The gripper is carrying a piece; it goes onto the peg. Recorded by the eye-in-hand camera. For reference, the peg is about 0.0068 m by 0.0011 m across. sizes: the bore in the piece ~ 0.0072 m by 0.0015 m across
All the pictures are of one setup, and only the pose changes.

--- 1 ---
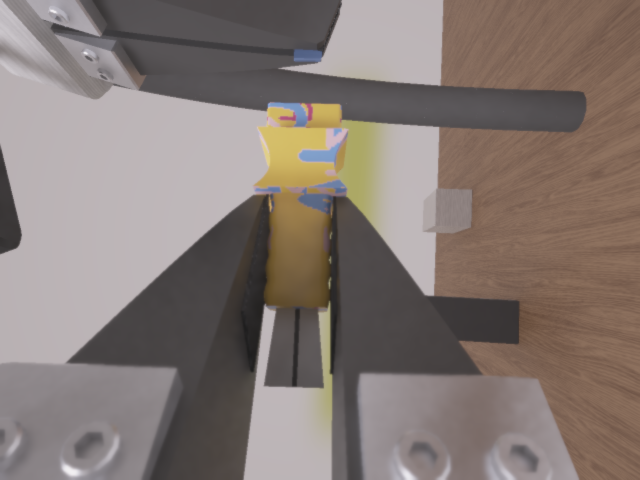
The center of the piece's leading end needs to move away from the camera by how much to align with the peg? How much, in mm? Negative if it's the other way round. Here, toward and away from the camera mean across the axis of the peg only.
0

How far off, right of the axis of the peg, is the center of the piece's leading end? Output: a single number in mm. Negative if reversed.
0
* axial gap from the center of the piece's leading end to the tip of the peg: 15 mm

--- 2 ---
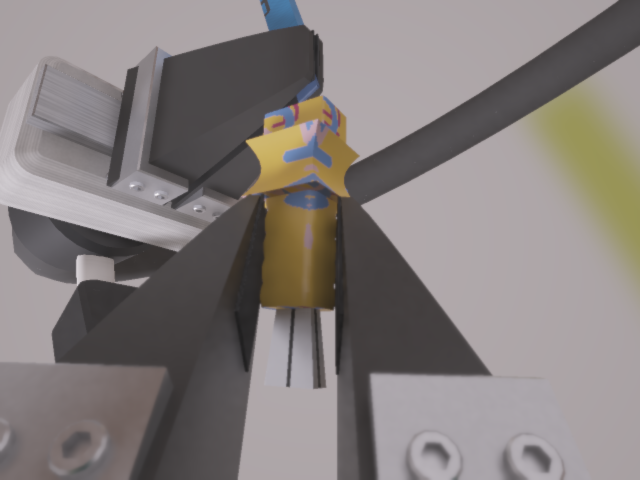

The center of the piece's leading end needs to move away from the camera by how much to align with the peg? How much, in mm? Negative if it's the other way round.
4

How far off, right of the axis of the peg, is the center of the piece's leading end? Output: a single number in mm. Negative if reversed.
-2
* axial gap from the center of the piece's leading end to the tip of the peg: 11 mm

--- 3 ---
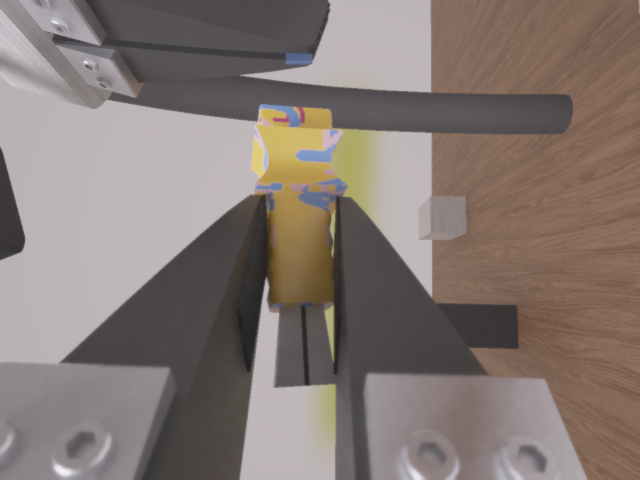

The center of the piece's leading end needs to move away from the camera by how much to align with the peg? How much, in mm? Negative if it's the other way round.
2

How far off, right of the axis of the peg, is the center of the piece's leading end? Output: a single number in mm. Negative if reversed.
-1
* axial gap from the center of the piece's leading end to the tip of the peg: 18 mm
